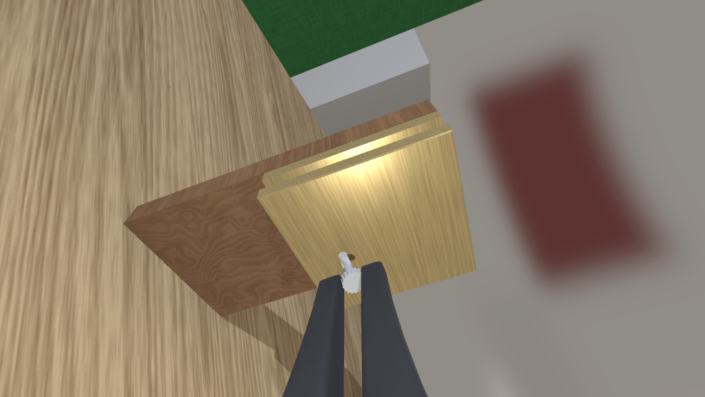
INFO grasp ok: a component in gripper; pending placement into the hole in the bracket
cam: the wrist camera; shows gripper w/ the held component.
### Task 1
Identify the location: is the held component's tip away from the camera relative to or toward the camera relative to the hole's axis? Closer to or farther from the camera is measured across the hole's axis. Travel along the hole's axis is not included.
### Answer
Toward

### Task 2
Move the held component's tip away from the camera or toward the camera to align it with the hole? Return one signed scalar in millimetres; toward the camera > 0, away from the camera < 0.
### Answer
-2.1

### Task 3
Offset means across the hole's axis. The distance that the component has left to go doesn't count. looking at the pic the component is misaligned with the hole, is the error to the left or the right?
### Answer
to the left

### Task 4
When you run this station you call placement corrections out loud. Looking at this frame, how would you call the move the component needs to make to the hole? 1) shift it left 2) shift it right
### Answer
2

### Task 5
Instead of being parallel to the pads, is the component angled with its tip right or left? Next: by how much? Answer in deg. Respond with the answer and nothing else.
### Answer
Left, 15°

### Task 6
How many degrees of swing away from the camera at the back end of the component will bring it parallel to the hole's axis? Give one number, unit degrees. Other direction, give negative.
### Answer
15

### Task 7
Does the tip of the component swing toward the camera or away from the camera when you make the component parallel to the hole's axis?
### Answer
Toward

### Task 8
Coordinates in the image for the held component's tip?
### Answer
(342, 255)

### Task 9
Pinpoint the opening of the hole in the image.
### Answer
(349, 258)

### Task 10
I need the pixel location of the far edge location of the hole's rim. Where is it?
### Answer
(350, 261)

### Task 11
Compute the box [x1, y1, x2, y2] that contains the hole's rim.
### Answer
[344, 254, 355, 261]

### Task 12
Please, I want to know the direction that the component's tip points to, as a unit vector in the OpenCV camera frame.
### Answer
[-0.24, -0.32, 0.92]

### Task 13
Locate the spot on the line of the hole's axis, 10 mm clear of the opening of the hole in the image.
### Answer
(352, 281)

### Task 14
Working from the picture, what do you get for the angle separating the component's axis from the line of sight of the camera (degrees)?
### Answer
32°

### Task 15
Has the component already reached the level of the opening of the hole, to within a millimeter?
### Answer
Yes

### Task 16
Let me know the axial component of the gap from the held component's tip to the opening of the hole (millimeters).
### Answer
0.6 mm

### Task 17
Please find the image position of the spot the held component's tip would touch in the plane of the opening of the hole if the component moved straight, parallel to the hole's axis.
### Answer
(342, 254)

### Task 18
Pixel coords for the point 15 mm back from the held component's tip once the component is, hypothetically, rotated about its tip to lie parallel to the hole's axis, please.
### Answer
(345, 292)

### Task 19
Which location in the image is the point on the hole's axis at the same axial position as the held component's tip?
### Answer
(349, 259)
